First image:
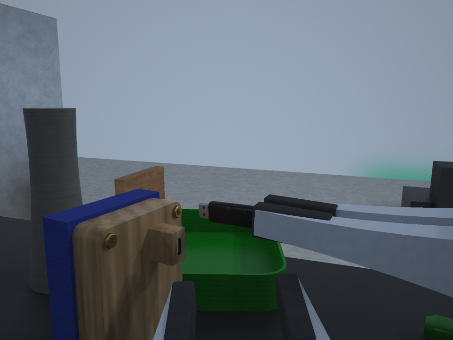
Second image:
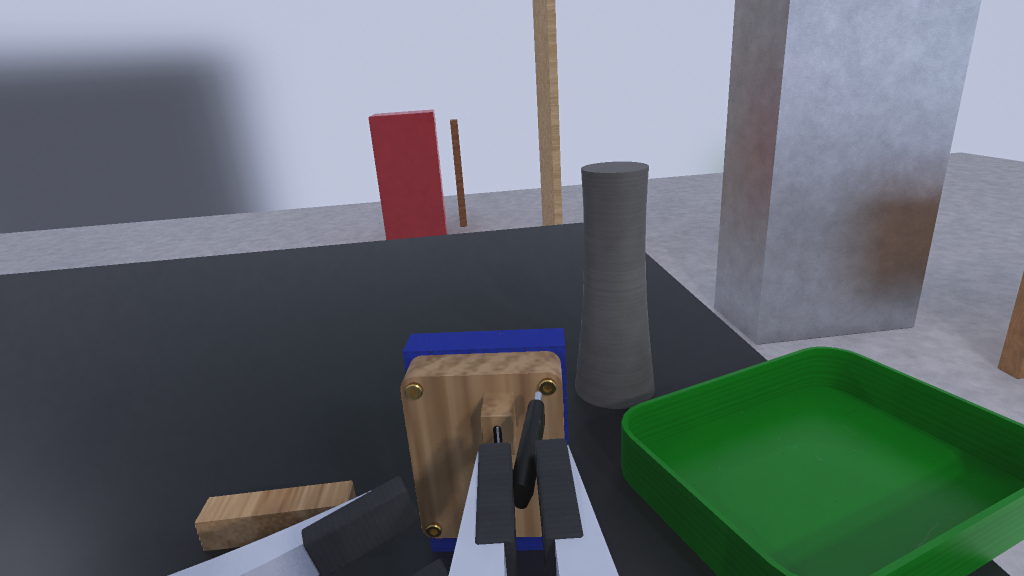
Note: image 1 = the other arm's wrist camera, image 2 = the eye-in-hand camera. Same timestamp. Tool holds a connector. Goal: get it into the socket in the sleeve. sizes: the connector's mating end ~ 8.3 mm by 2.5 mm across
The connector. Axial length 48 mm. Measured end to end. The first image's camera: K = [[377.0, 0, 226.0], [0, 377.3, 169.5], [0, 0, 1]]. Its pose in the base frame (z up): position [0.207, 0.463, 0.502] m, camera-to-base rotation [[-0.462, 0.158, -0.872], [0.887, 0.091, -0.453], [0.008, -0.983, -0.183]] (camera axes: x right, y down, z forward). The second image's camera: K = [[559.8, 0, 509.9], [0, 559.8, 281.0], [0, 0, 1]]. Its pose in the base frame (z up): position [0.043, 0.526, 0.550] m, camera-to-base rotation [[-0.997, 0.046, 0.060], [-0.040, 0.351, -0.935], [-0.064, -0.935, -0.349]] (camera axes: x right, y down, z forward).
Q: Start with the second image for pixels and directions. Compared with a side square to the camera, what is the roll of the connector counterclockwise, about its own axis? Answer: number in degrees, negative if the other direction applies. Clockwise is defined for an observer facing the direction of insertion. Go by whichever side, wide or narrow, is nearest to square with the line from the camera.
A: +12

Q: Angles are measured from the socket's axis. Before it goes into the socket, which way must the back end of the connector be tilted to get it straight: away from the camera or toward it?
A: The back end must be tilted 3° away from the camera.

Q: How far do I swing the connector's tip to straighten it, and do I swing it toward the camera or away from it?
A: 3°, toward the camera

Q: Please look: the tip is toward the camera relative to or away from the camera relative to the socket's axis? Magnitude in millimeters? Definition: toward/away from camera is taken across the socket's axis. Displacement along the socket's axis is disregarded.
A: toward, 16.7 mm

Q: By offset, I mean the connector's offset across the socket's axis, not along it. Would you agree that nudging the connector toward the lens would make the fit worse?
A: Yes
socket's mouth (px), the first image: [179, 246]
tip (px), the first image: [200, 209]
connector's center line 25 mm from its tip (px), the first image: [241, 215]
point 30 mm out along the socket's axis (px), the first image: [233, 258]
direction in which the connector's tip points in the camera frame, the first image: [-0.83, -0.05, 0.55]
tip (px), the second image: [539, 402]
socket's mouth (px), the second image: [497, 436]
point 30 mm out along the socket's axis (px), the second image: [491, 497]
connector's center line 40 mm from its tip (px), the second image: [524, 477]
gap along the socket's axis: 2.9 mm
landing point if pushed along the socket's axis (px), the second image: [538, 397]
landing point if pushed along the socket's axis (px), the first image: [195, 209]

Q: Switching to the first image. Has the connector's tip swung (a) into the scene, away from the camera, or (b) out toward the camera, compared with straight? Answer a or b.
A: a

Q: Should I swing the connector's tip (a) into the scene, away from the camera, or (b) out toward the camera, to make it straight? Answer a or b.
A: b
